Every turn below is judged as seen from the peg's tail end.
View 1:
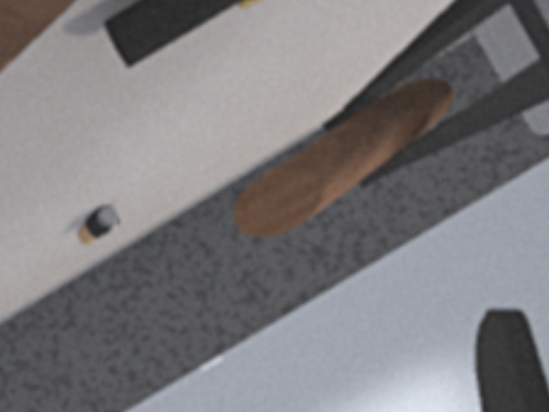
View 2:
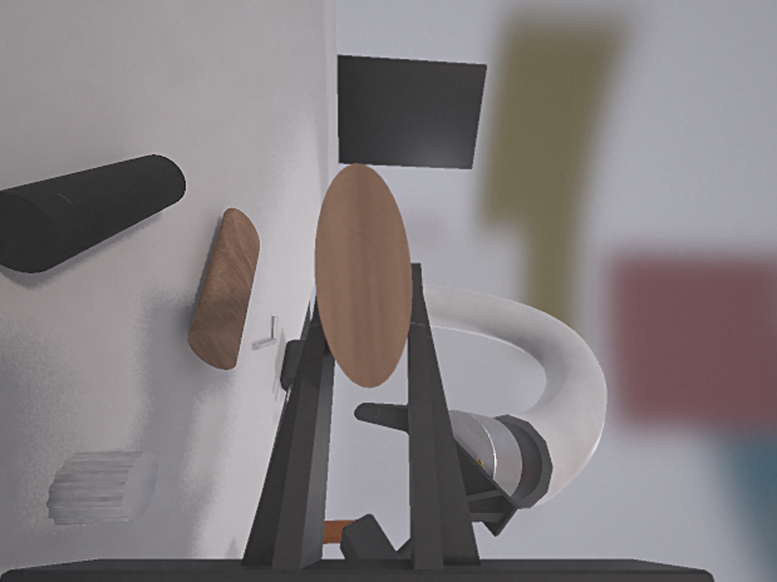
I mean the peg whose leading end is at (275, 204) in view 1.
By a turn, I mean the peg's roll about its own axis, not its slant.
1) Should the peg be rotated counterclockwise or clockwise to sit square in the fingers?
Clockwise
